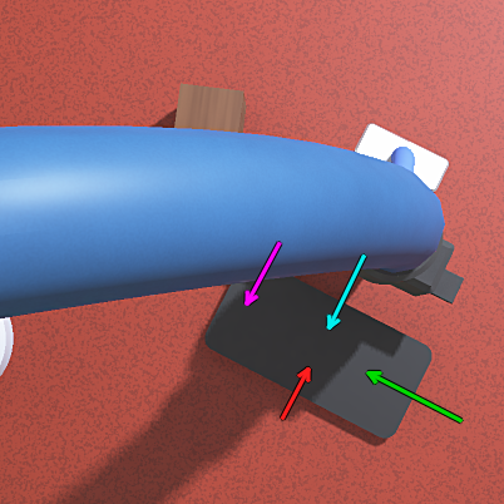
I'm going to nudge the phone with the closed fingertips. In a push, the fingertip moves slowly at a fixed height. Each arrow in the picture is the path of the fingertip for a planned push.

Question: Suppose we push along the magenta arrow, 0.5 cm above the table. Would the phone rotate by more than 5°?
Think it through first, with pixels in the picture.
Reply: The push goes from (279, 243) to (247, 303).
In the picture, it goes mostly down.
The center of mass is at (317, 346).
The push's line passes left of the center of mass.
Pushing down, left of the center of mass, turns it counterclockwise.
Answer: Yes
